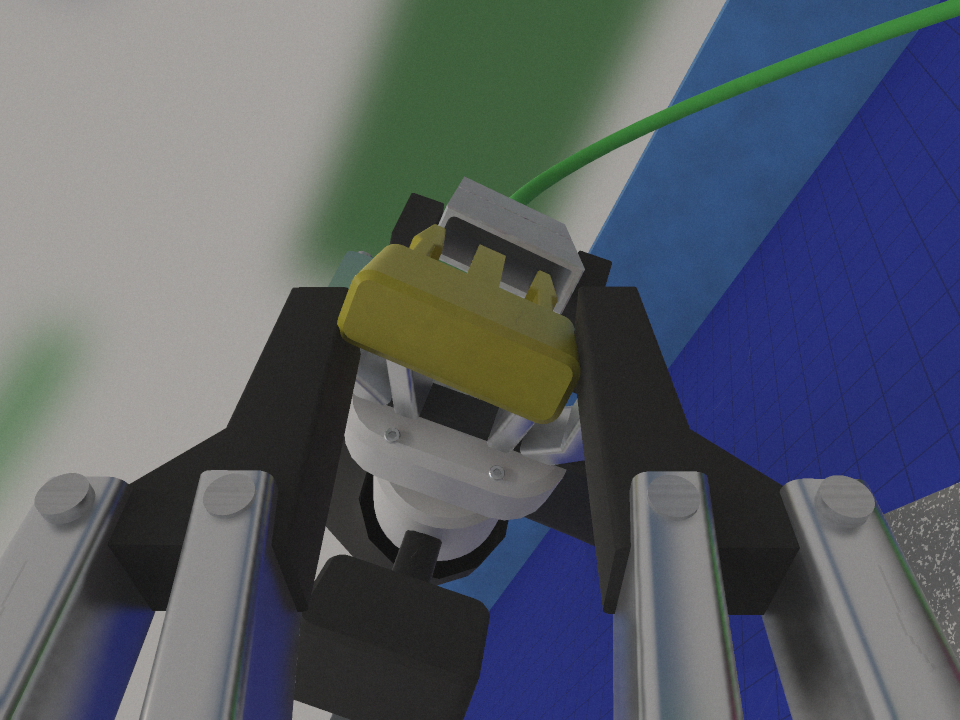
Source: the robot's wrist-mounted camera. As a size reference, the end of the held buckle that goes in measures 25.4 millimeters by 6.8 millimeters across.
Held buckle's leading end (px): (485, 266)
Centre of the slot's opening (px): (505, 261)
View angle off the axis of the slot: 12.2 degrees

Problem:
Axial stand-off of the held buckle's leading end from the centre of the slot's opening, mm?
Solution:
Can't tell exactly from nearly end-on: probably 3 to 18 mm. A look from the side would help.
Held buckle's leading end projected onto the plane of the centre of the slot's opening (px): (486, 257)
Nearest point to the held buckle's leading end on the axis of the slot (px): (505, 271)
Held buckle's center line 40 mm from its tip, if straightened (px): (474, 336)

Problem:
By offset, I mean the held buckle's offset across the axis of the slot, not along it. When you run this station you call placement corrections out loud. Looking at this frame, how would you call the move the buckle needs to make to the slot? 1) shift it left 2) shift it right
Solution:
2

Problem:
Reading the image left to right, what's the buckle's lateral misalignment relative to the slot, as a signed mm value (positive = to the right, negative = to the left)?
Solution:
-4 mm

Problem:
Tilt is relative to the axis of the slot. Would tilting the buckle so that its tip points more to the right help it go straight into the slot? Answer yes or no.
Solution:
no

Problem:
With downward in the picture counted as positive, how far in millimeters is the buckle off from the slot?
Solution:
-1 mm

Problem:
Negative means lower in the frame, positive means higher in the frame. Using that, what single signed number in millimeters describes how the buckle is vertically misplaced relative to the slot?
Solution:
+1 mm

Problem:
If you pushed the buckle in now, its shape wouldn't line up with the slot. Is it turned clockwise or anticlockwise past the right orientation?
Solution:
It's turned anticlockwise past it.

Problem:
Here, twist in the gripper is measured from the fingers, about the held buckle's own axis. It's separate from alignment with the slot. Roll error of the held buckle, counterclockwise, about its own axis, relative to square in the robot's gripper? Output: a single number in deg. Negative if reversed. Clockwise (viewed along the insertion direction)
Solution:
-23.6
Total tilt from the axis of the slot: 2.2 degrees
